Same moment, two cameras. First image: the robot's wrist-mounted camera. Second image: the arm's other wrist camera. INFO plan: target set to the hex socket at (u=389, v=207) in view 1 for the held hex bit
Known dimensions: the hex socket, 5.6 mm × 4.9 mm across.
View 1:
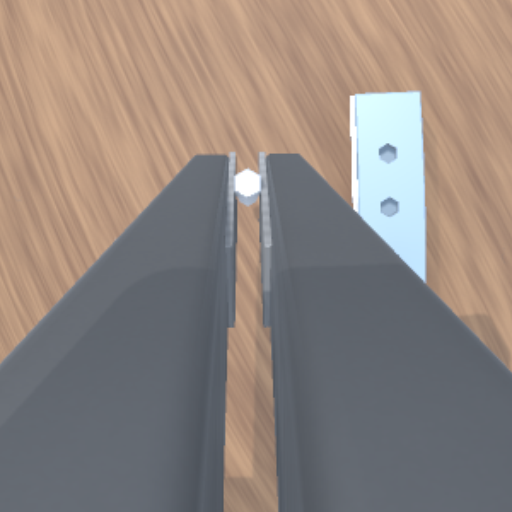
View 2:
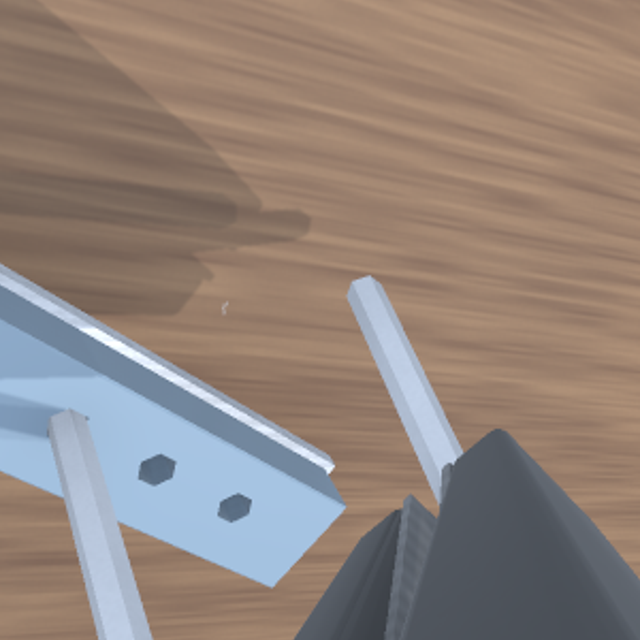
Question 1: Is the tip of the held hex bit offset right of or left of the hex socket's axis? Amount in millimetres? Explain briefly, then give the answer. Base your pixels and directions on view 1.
Tip at (247, 197), hex socket at (389, 207)
Gap along the axis ≈ 2.5 mm
Pushed straight in, it lands at (249, 197)
Its miss has a component of 140.9 px left
Scale that way ≈ 3.67 px/mm
Offset = 140.9 / 3.67 = 38.4 mm
Answer: 38.4 mm left
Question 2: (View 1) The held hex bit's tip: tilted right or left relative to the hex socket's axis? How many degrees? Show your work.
Tip at (247, 197)
50 mm back along its center line: (247, 187)
If it were straight, that would be at (201, 201)
The difference has a component of 45.7 px right
At about 5.31 px/mm, that's 45.7 / 5.31 = 8.6 mm
Its tail end leans asin(8.6 / 50) = 10° that way, so its tip points left
Answer: 10 deg left
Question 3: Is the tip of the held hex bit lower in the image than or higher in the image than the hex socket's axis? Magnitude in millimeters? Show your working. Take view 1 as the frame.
Tip at (247, 197), hex socket at (389, 207)
Gap along the axis ≈ 2.5 mm
Pushed straight in, it lands at (249, 197)
Its miss has a component of 11.7 px up in the image
Scale that way ≈ 3.66 px/mm
Offset = 11.7 / 3.66 = 3.2 mm
Answer: 3.2 mm higher
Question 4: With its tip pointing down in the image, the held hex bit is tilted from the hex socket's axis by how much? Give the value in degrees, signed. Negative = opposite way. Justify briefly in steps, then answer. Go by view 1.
Tip at (247, 197)
50 mm back along its center line: (247, 187)
If it were straight, that would be at (201, 201)
The difference has a component of 14.1 px up in the image
At about 5.42 px/mm, that's 14.1 / 5.42 = 2.6 mm
Its tail end leans asin(2.6 / 50) = 3° that way, so its tip points down in the image
Answer: 3
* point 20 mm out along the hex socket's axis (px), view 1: (396, 210)
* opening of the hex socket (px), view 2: (156, 470)
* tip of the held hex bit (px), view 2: (363, 289)
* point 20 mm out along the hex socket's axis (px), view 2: (191, 562)
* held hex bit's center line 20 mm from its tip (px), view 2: (408, 385)
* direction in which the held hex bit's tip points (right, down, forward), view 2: [-0.35, -0.66, 0.67]
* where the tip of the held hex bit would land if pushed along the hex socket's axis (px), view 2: (356, 280)
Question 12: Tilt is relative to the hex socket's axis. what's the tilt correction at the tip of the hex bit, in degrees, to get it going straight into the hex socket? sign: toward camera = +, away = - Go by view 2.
-7°
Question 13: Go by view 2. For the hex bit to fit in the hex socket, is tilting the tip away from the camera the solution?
Yes
